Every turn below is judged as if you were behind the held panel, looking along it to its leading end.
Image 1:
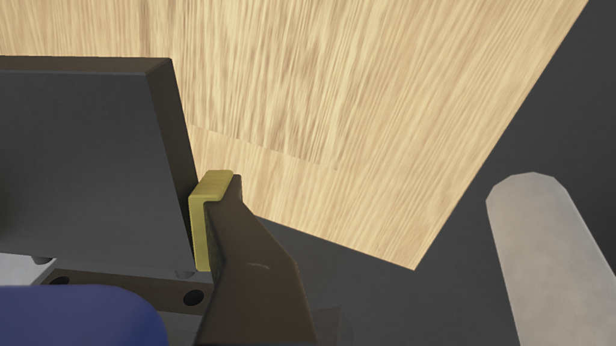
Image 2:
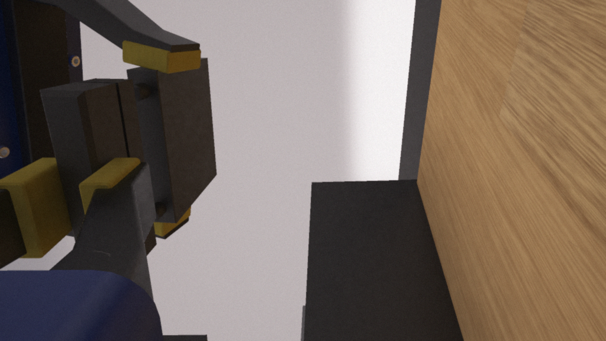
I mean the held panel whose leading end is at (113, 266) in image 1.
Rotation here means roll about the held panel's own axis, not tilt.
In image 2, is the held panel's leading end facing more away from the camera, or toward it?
toward
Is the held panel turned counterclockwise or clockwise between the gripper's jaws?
clockwise
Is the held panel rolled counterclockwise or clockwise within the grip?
clockwise
